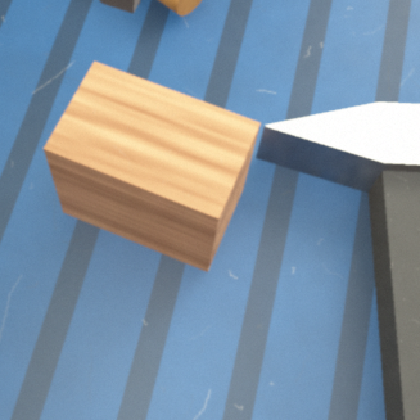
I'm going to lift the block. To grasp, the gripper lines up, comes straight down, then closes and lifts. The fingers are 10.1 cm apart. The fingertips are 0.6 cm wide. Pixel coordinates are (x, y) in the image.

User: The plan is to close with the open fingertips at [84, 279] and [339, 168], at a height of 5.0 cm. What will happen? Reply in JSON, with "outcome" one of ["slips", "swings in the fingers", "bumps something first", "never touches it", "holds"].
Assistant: {"outcome": "slips"}
